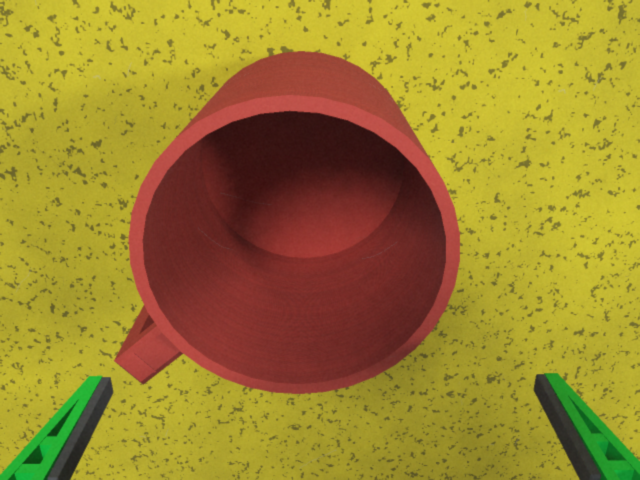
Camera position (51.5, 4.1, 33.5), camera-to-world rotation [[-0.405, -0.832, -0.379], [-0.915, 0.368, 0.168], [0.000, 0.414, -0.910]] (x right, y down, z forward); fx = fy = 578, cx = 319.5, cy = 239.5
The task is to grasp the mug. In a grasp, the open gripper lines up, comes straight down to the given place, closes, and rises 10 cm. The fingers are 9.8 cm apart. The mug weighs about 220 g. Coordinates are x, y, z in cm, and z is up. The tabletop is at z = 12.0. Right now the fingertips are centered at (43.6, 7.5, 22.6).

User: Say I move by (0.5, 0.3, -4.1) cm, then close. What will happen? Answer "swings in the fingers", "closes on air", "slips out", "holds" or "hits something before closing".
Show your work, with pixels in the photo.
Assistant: Open fingertips: (143, 285) and (474, 283)
Their height above the table: 6.5 cm
Way in: clear.
The fingers overlap it by 1.9 cm from their tips.
Width at the pads: 7.6 cm
Once gripped, the pads press on it about 30° from head-on.
Weight: about 220 g
Center of mass: (287, 206), 1.5 cm horizontally from the middle of where it's gripped
The pads can hold that.
Answer: holds

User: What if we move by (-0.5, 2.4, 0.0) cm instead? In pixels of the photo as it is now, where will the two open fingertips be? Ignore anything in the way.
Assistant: (41, 431) and (444, 429)

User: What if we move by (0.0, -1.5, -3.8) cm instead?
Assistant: (199, 283) and (540, 281)

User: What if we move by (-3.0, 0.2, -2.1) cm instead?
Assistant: (185, 416) and (528, 414)

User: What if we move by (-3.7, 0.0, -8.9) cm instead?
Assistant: (237, 308) and (483, 306)
